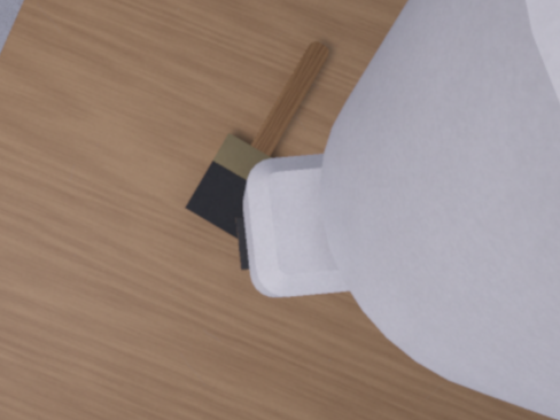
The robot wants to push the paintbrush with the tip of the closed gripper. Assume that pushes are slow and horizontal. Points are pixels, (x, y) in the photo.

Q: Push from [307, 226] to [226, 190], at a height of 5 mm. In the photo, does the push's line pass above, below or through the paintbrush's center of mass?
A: Below it

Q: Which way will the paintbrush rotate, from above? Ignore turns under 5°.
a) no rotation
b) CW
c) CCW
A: b
